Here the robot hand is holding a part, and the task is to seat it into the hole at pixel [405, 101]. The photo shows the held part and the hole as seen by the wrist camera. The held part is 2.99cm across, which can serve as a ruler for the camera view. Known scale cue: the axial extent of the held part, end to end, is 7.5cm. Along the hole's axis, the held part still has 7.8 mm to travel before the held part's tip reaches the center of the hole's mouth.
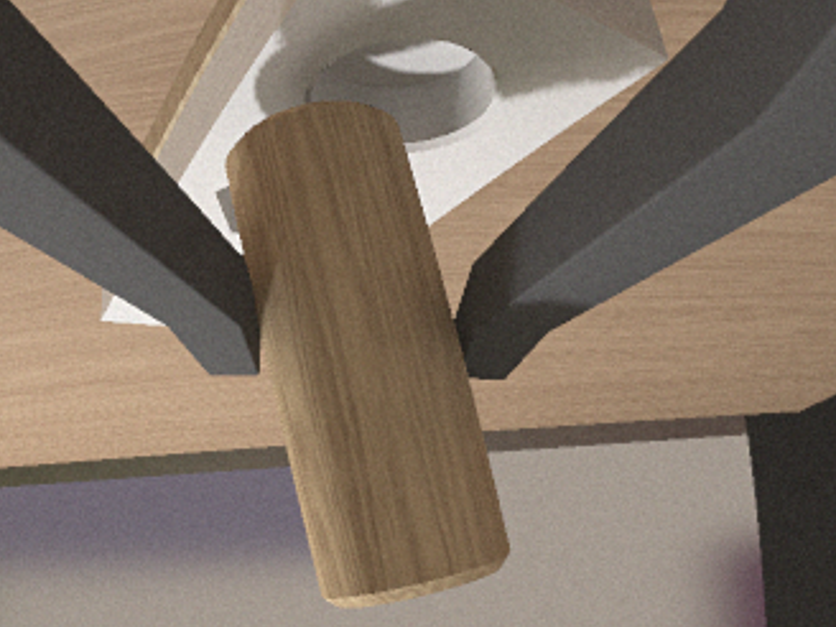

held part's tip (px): (310, 141)
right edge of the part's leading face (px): (385, 124)
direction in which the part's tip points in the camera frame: [-0.23, -0.97, 0.05]
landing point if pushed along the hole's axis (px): (309, 104)
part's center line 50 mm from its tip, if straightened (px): (324, 430)
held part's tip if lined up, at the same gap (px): (408, 138)

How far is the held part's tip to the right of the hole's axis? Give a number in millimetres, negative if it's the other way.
-17

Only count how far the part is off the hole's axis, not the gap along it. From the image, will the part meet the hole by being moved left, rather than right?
No

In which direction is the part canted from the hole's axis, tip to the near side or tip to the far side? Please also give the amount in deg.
near side, 6°

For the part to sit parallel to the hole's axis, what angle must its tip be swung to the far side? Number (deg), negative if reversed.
6

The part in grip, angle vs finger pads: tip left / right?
left

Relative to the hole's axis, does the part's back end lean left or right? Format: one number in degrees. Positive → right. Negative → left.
10

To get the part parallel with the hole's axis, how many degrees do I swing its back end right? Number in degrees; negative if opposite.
-10

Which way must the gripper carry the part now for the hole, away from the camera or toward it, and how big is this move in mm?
Away from the camera, 1 mm.

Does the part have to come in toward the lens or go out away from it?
out
